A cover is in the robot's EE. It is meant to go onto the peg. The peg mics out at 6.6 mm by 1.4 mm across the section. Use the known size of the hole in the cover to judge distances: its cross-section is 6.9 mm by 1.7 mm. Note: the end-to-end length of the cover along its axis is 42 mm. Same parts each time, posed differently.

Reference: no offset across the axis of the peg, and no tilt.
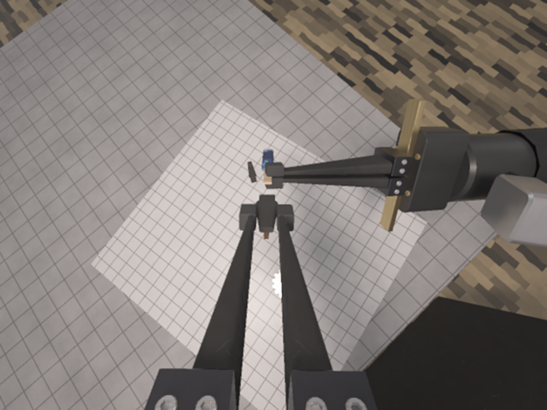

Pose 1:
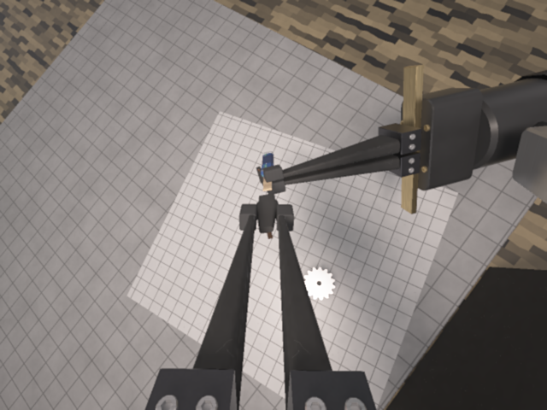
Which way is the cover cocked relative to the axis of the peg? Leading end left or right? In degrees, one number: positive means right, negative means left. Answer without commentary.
0
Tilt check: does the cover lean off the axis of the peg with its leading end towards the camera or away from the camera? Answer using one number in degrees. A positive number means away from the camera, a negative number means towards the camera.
0

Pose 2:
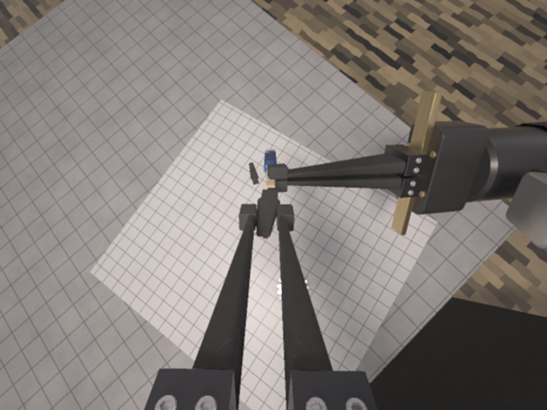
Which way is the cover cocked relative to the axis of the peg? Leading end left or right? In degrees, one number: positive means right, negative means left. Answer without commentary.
6
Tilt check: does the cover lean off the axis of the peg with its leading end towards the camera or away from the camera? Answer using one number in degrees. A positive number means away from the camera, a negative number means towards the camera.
-10

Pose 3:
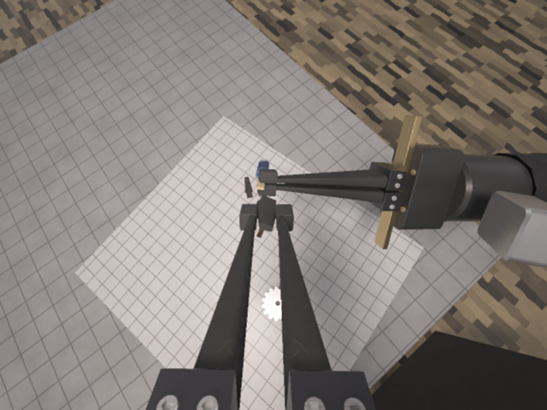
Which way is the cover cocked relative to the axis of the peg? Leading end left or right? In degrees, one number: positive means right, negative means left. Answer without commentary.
0
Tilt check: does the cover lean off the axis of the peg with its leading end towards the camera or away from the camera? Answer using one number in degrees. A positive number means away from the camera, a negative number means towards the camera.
0

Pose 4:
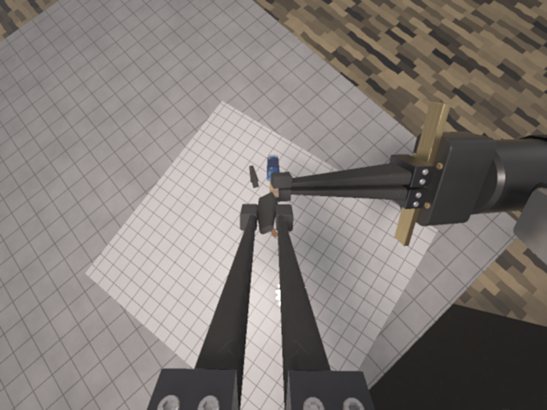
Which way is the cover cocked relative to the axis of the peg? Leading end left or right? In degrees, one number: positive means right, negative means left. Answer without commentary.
0
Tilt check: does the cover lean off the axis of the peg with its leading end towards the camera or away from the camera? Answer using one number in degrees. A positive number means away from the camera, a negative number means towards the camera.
0
